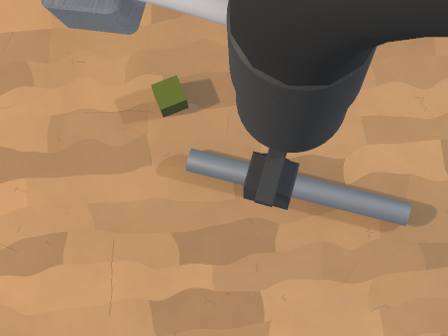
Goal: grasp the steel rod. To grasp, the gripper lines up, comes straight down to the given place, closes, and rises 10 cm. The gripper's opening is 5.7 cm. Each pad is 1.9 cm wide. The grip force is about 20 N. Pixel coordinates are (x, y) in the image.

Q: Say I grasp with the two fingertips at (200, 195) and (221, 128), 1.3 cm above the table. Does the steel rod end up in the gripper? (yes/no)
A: no
